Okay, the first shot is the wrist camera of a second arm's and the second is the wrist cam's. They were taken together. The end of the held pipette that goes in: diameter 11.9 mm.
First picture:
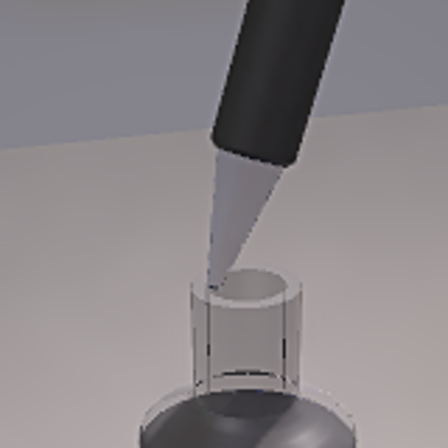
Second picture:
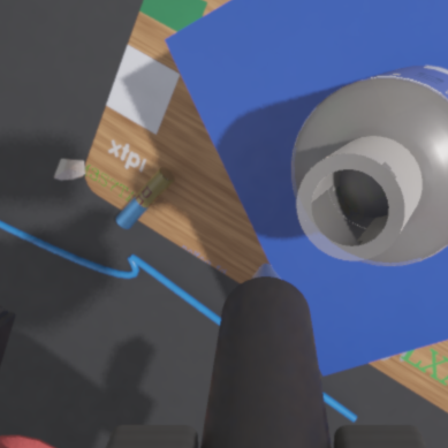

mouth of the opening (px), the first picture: (246, 284)
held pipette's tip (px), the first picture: (213, 287)
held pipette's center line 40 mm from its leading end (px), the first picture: (281, 52)
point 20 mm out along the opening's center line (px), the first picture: (245, 184)
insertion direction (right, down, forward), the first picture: [0.05, 0.85, 0.52]
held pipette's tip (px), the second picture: (266, 269)
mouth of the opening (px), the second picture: (349, 208)
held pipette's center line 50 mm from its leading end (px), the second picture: (266, 400)
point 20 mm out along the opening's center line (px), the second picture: (322, 235)
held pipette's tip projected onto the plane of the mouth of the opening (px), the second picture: (278, 257)
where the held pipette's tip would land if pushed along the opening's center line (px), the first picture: (214, 325)
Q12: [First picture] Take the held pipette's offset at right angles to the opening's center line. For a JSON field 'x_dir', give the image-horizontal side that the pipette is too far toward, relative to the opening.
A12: left
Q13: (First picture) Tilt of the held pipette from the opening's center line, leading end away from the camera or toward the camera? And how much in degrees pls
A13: toward, 11°
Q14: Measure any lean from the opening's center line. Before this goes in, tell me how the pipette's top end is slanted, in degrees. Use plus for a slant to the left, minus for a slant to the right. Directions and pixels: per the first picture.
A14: -17°
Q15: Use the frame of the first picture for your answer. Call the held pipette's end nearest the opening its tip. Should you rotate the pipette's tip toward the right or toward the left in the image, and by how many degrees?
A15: Toward the right, 17°
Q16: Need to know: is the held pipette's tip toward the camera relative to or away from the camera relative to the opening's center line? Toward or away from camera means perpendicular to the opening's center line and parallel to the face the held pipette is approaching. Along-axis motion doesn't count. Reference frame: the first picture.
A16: toward
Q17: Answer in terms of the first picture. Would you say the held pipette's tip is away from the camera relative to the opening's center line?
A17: no
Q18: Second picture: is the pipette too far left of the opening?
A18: yes
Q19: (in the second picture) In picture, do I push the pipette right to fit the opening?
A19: Yes
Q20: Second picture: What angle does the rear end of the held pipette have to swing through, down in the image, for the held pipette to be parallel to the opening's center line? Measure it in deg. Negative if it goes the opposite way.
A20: 0
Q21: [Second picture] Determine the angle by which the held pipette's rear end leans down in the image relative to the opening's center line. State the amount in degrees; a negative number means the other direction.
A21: 0
